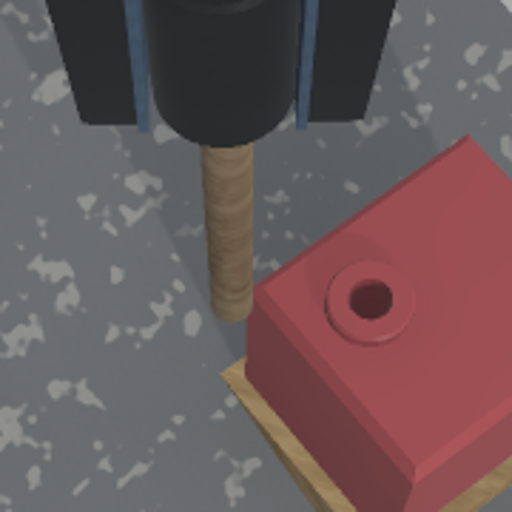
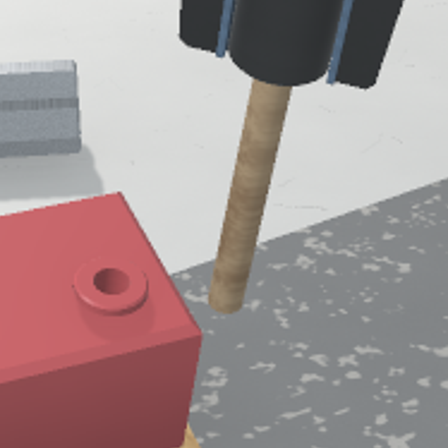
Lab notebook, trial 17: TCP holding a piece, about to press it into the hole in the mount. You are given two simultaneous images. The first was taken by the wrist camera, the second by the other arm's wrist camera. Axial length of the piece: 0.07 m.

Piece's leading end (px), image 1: (231, 302)
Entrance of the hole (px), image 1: (370, 298)
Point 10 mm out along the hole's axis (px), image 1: (378, 262)
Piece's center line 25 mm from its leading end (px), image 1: (228, 207)
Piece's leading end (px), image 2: (225, 301)
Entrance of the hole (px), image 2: (111, 281)
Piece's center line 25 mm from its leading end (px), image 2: (250, 184)
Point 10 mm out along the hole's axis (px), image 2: (116, 237)
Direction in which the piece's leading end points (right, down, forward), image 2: [-0.14, 0.70, 0.70]
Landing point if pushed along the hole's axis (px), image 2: (224, 306)
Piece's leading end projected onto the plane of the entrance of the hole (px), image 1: (231, 306)

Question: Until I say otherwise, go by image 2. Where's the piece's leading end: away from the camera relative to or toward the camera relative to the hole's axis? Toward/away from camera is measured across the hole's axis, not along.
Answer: Toward

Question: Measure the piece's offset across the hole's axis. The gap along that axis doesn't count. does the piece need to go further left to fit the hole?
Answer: yes

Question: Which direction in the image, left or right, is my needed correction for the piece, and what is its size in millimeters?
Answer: Left, 18.7 mm

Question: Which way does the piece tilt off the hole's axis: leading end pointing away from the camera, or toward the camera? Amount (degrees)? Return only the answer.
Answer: 1° toward

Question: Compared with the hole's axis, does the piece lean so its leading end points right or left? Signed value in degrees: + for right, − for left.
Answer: -1

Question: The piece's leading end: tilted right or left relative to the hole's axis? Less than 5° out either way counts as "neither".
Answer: neither
